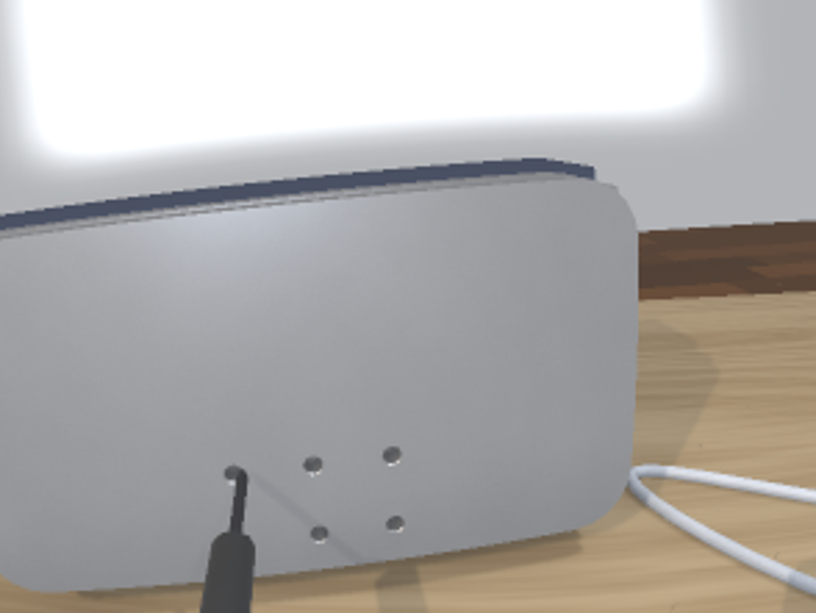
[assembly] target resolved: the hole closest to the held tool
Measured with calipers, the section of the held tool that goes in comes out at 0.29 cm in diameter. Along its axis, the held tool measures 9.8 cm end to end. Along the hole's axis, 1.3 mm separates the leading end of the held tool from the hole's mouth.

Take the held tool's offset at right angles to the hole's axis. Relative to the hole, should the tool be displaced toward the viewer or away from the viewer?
Away from the viewer
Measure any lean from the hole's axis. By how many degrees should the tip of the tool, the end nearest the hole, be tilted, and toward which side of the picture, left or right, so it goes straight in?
4° to the left
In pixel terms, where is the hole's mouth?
[233, 474]
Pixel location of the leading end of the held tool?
[243, 470]
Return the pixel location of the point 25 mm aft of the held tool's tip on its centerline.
[237, 518]
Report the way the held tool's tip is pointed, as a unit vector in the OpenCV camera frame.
[0.03, -0.25, 0.97]
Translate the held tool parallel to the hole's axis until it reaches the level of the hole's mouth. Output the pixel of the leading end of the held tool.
[243, 467]
